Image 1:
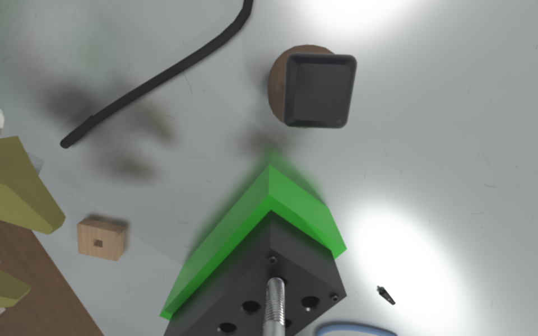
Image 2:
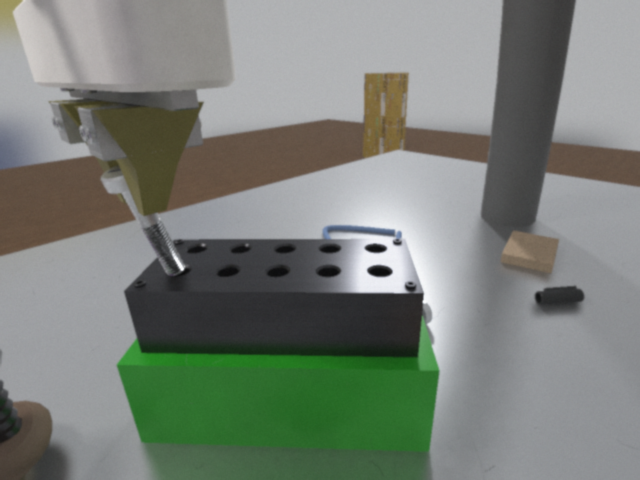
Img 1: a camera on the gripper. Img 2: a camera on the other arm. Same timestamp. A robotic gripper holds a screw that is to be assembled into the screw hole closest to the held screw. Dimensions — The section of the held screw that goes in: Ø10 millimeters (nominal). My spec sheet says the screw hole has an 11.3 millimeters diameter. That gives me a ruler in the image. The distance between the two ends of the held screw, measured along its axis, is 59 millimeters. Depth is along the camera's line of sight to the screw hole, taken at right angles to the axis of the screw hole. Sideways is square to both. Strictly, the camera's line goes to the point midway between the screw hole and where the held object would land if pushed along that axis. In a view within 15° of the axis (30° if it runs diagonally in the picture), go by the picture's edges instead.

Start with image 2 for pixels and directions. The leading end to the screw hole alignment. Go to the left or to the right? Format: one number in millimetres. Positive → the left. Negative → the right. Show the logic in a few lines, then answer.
Leading end at (176, 269), screw hole at (178, 270)
Gap along the axis ≈ 1.2 mm
Pushed straight in, it lands at (176, 272)
Its miss has a component of 2.5 px to the left
Scale that way ≈ 2.03 px/mm
Offset = 2.5 / 2.03 = 1.2 mm
=> -1.2

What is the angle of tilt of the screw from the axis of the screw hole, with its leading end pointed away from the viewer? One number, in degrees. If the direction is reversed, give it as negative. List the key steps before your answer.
Leading end at (176, 269)
30 mm back along its center line: (150, 222)
If it were straight, that would be at (165, 216)
The difference has a component of 2.0 px toward the viewer
At about 0.68 px/mm, that's 2.0 / 0.68 = 2.9 mm
Its back end leans asin(2.9 / 30) = 6° that way, so its leading end points away from the viewer
=> 6

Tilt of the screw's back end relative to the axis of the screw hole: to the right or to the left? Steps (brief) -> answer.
Leading end at (176, 269)
30 mm back along its center line: (150, 222)
If it were straight, that would be at (165, 216)
The difference has a component of 15.1 px to the left
At about 2.23 px/mm, that's 15.1 / 2.23 = 6.8 mm
Its back end leans asin(6.8 / 30) = 13° that way, so its leading end points to the right
=> left

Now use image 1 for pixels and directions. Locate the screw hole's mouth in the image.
(277, 284)

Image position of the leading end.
(275, 284)

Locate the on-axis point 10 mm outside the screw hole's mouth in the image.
(277, 300)

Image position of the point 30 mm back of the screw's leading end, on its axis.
(273, 329)

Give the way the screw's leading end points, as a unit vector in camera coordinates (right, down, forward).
[0.06, -0.15, 0.99]

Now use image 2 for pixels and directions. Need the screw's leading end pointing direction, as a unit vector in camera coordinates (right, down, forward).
[0.19, 0.81, 0.56]

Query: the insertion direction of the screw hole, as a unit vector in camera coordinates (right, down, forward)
[0.03, 0.91, 0.41]

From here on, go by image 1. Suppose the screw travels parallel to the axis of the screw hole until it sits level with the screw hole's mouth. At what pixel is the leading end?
(275, 282)
